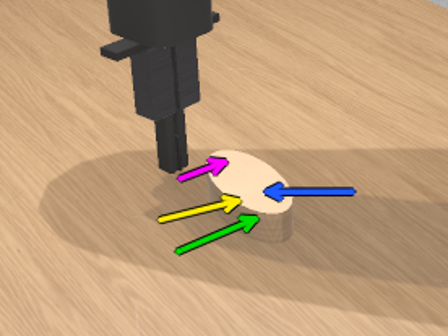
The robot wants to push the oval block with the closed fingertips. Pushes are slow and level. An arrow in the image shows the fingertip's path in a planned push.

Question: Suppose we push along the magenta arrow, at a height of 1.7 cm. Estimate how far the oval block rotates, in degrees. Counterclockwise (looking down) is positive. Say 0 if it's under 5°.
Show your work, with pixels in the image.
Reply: The push goes from [180, 178] to [224, 162].
In the image, it goes mostly right.
The center of mass is at [249, 194]. Projected to the push's height, it's at [248, 185].
The push's line passes above the center of mass.
Pushing right, above the center of mass, turns it clockwise.
Answer: -25
